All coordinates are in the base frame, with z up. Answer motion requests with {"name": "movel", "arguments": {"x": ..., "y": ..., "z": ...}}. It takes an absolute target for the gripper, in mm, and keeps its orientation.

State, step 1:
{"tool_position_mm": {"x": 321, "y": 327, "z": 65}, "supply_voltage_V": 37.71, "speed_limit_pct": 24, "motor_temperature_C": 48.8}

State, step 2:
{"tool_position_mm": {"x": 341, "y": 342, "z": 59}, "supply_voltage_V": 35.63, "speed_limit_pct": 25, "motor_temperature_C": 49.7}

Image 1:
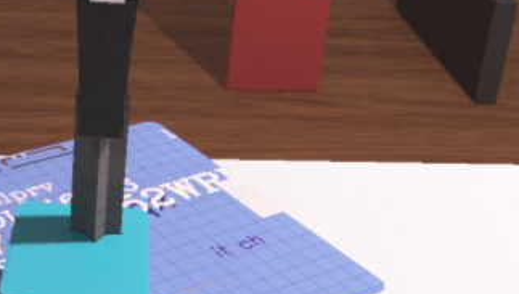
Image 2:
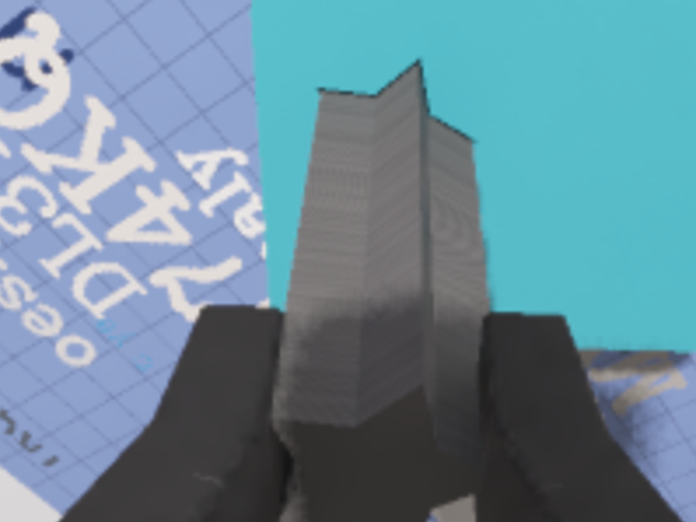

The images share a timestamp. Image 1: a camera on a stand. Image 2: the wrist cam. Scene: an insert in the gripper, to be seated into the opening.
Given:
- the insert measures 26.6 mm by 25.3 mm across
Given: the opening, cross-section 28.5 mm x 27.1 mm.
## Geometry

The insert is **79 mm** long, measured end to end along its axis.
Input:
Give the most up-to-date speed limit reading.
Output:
25%
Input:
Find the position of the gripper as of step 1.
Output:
{"x": 321, "y": 327, "z": 65}
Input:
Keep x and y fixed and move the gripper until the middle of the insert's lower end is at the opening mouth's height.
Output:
{"name": "movel", "arguments": {"x": 341, "y": 342, "z": 59}}
